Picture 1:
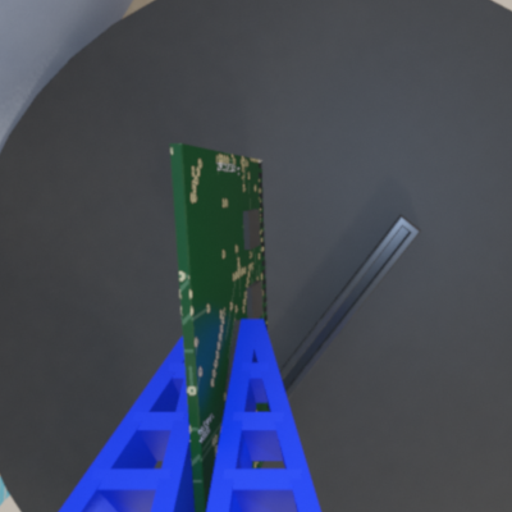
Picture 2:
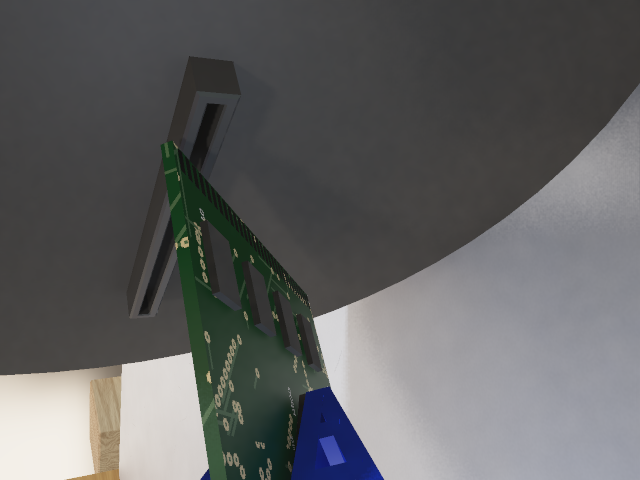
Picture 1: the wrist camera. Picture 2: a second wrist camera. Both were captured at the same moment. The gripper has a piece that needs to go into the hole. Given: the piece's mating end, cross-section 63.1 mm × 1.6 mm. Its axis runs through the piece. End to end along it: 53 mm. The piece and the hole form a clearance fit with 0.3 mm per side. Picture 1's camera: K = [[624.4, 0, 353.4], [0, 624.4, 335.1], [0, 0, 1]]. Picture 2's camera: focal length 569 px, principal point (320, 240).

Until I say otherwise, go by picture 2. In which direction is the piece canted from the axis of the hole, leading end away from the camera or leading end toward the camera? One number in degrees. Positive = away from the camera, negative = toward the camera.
+0.5
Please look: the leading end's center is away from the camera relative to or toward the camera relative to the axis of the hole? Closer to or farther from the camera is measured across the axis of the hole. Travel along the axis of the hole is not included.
away
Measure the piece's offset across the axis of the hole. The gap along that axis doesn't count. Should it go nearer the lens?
Yes
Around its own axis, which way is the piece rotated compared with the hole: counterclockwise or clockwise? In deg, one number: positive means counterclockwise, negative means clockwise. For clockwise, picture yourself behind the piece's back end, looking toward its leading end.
+37.6
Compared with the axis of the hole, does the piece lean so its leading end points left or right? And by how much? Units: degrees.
right, 0.4 deg
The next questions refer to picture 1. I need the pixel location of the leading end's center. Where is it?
(263, 309)
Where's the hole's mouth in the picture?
(317, 343)
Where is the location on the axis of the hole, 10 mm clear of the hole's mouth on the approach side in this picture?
(312, 354)
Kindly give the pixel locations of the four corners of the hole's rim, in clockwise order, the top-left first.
(400, 228), (408, 234), (241, 447), (234, 442)
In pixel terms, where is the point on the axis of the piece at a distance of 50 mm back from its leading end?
(197, 376)
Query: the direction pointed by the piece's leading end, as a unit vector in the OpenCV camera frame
[0.05, -0.23, 0.97]
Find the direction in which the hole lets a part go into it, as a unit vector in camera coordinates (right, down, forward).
[0.05, -0.22, 0.97]
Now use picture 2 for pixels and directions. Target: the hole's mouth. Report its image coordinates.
(170, 237)
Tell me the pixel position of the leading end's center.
(254, 240)
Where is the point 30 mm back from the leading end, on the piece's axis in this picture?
(292, 411)
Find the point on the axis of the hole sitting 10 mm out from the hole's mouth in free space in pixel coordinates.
(179, 292)
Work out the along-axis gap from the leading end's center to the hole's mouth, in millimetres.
1 mm
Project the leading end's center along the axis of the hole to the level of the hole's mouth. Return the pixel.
(252, 233)
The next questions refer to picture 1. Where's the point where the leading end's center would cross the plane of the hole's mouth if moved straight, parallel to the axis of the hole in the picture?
(264, 308)
